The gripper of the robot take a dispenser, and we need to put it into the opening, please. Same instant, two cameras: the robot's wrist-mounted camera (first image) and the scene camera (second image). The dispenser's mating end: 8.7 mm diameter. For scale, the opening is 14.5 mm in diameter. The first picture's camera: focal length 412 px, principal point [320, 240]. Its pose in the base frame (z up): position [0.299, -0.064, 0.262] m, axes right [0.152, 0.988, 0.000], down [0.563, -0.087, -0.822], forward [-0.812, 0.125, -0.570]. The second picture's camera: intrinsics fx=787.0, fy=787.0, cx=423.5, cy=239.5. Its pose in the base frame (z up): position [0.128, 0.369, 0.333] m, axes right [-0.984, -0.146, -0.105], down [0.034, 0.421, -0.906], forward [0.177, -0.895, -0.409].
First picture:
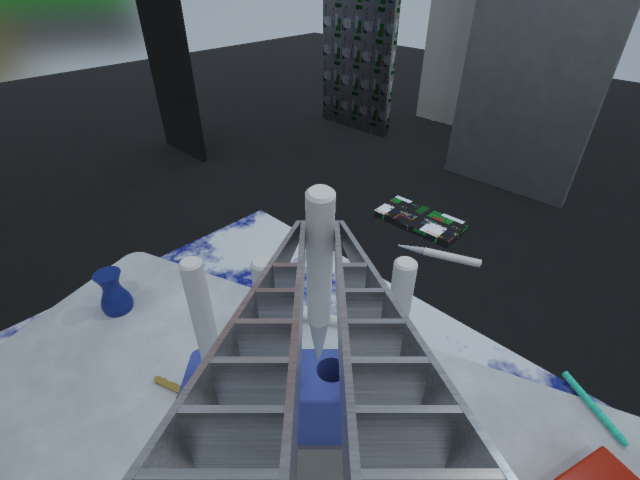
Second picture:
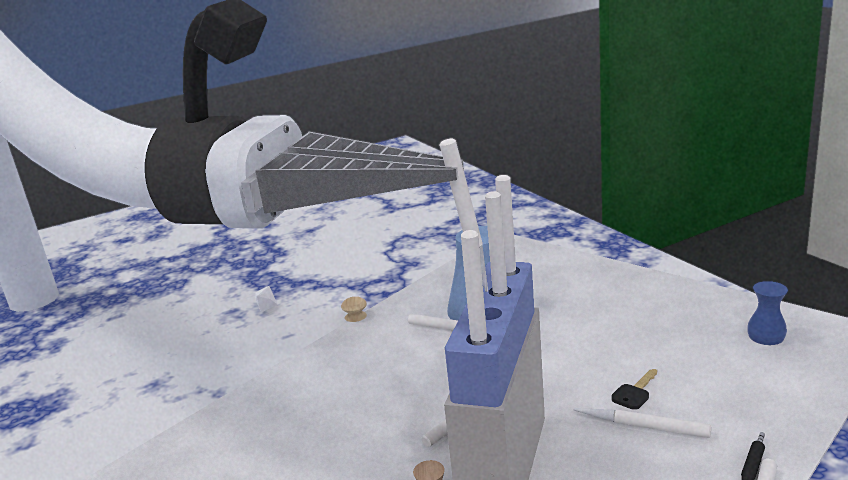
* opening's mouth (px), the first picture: [331, 369]
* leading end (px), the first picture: [318, 357]
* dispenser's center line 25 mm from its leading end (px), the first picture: [318, 326]
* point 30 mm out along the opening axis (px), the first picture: [332, 325]
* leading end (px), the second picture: [486, 291]
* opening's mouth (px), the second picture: [490, 313]
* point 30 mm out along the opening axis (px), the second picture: [486, 268]
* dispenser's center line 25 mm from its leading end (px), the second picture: [477, 254]
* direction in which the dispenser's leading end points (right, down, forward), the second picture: [0.26, 0.90, 0.36]
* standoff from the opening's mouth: 11.8 mm
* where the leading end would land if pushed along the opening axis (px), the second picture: [488, 308]
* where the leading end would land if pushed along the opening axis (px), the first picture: [318, 374]
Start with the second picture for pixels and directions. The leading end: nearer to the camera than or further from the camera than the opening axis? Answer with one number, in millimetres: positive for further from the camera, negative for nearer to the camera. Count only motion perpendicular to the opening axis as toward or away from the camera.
6.6
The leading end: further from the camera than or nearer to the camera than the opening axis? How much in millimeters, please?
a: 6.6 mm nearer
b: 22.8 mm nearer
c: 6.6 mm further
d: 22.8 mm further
c
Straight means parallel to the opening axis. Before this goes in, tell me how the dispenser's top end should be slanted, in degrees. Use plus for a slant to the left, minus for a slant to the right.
-9°
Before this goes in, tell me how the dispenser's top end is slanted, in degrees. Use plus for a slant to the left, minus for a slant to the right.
+9°
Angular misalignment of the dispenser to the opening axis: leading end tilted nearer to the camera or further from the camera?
nearer
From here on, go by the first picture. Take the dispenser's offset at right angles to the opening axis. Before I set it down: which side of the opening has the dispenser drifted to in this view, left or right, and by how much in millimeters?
Left, 6.1 millimeters
